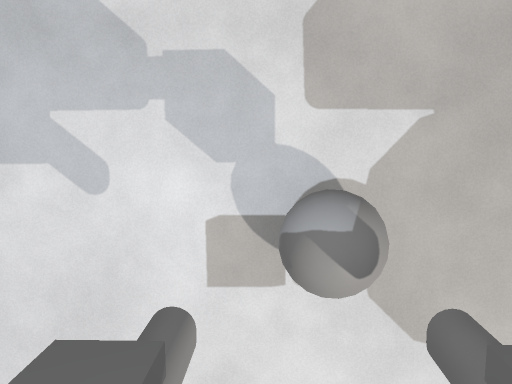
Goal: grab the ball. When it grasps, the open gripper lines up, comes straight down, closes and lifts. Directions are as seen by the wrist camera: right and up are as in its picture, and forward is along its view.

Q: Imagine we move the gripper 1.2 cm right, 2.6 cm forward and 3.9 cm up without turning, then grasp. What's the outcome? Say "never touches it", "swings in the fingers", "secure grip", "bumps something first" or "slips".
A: slips
